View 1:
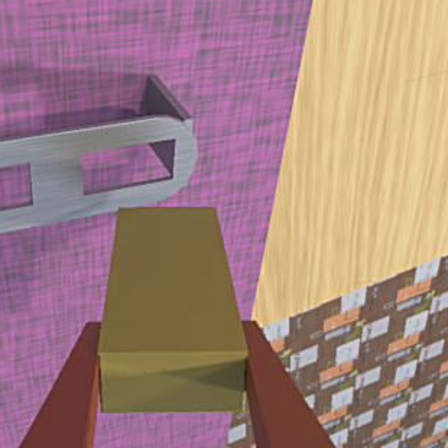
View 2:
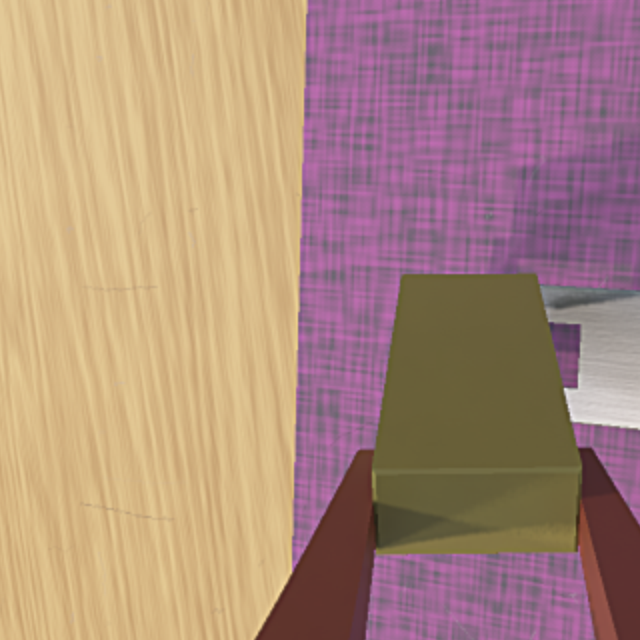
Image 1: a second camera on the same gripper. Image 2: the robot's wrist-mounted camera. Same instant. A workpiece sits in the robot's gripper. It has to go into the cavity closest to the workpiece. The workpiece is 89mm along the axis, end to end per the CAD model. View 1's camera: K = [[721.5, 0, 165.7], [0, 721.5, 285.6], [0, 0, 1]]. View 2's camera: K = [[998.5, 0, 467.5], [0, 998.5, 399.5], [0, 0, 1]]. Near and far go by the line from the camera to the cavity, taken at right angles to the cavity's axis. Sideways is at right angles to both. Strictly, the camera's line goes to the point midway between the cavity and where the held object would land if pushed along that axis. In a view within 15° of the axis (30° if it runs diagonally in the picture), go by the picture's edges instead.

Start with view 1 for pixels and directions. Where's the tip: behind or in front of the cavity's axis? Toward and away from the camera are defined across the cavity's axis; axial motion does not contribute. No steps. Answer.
Behind
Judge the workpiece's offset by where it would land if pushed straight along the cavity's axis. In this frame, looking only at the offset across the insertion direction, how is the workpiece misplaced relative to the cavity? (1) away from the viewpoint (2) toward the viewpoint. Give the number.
1
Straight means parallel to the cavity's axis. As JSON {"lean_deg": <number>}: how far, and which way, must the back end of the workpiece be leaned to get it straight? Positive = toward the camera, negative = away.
{"lean_deg": -26}
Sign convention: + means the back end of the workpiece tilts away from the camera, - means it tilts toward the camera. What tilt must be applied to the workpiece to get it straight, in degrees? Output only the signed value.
+26
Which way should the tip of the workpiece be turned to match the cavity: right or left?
Left
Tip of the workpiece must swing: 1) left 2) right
1
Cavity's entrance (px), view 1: (129, 167)
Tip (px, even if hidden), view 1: (167, 228)
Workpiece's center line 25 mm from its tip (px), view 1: (168, 259)
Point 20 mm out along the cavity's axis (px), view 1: (152, 201)
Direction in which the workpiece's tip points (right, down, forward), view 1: [-0.01, -0.43, 0.90]
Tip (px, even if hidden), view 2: (469, 304)
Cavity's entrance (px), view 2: (517, 351)
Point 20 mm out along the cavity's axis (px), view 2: (489, 359)
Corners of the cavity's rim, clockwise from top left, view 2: (459, 315), (581, 324), (577, 389), (456, 377)
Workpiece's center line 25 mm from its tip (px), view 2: (470, 346)
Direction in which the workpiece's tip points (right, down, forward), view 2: [-0.01, -0.43, 0.90]
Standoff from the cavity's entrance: 19.1 mm
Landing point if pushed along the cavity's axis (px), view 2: (497, 300)
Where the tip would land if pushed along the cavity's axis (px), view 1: (145, 195)
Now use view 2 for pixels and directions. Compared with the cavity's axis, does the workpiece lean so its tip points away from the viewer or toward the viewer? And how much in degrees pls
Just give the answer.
18 degrees away
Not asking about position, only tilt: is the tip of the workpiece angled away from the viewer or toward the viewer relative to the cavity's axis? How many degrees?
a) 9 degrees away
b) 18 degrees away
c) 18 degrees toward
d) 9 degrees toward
b
